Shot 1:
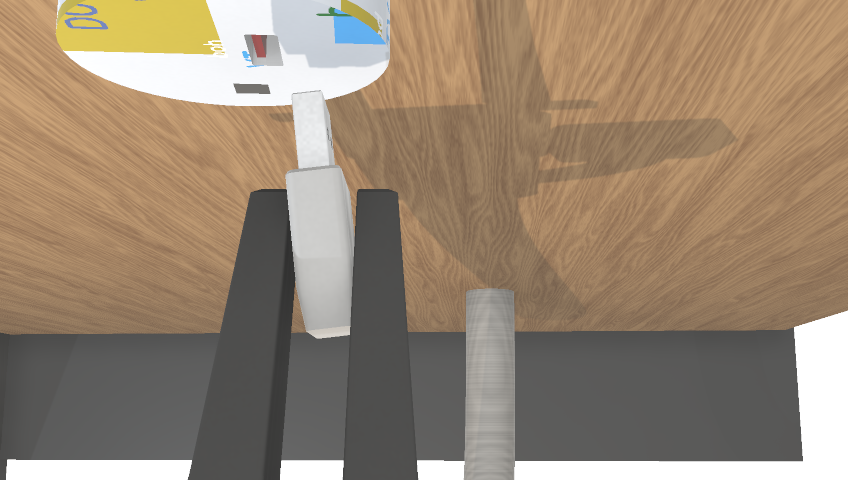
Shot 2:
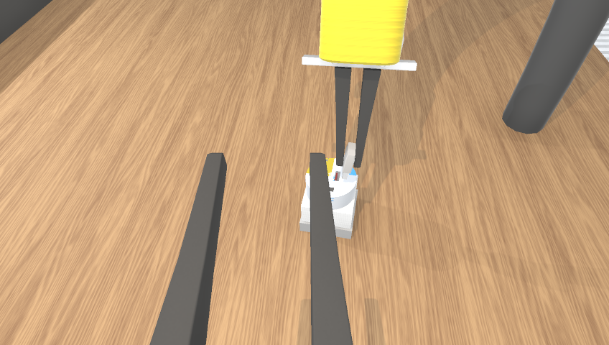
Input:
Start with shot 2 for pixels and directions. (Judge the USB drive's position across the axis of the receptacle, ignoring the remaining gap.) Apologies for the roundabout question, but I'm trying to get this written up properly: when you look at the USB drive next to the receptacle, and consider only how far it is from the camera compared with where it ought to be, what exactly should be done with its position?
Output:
Move it farther from the camera
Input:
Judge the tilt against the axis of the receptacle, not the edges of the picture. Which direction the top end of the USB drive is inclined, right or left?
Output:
It is inclined to the right.
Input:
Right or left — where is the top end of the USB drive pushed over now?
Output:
It is pushed over to the right.
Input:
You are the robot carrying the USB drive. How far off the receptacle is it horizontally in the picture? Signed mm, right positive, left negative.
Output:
+6.7 mm
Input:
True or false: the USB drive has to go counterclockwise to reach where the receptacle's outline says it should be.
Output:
False.
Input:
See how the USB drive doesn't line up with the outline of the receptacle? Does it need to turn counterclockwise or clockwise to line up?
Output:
clockwise
